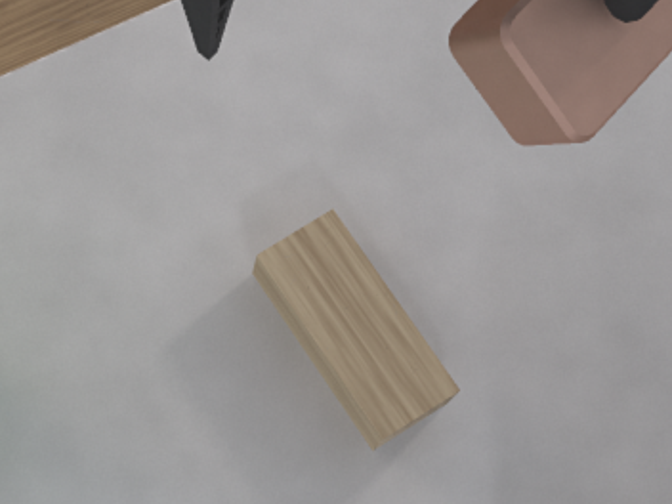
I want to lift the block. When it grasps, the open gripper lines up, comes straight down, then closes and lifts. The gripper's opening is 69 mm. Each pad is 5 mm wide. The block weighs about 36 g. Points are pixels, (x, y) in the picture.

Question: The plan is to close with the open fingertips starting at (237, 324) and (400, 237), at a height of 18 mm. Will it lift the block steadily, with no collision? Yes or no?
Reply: Yes
